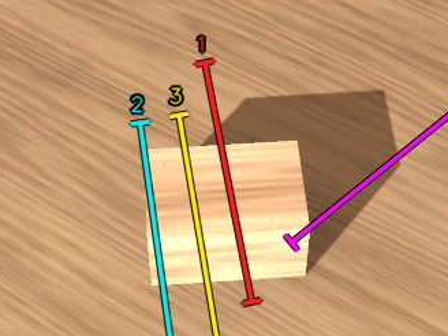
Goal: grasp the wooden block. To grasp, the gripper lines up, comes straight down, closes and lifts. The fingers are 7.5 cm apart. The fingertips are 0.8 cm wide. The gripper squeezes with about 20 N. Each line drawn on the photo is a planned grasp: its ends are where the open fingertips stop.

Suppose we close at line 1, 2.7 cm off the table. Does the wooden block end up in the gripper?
No
